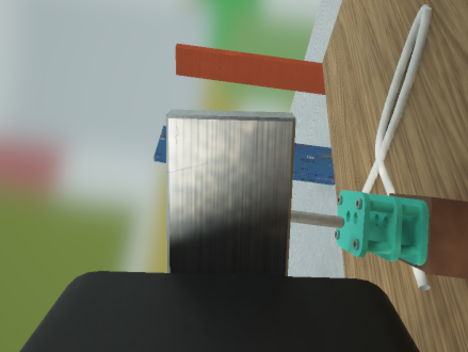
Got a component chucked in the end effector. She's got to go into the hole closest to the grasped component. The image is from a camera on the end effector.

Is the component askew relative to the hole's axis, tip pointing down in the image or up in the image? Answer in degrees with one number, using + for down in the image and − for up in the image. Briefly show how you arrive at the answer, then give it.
Tip at (343, 222)
20 mm back along its center line: (301, 217)
If it were straight, that would be at (301, 217)
The difference has a component of 0.2 px down in the image
At about 2.21 px/mm, that's 0.2 / 2.21 = 0.1 mm
Its back end leans asin(0.1 / 20) = 0° that way
Final answer: 0
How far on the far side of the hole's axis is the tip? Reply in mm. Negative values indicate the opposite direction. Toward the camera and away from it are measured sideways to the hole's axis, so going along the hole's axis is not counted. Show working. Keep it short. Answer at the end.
Tip at (343, 222), hole at (355, 218)
Gap along the axis ≈ 6.4 mm
Pushed straight in, it lands at (357, 224)
Its miss has a component of 2.0 px toward the camera
Scale that way ≈ 0.73 px/mm
Offset = 2.0 / 0.73 = 2.7 mm
Final answer: -2.7
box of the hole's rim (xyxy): [353, 212, 357, 224]
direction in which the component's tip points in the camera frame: [0.99, 0.13, 0.01]
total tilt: 0°
